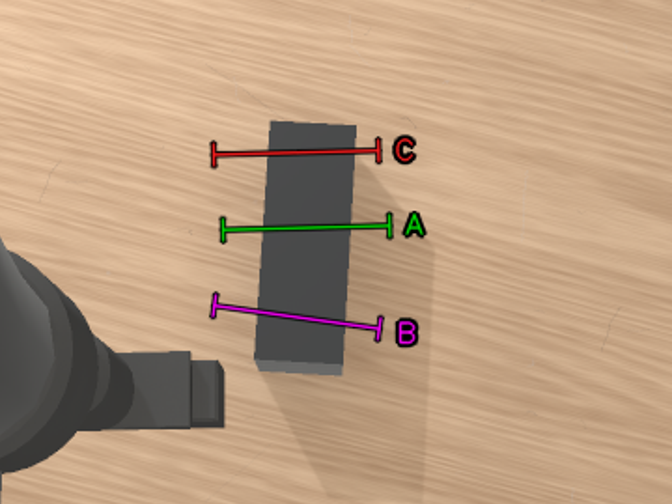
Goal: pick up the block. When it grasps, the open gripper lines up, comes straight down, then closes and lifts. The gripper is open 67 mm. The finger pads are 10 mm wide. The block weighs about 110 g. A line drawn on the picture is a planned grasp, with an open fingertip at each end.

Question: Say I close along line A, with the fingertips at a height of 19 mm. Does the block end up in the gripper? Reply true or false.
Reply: true
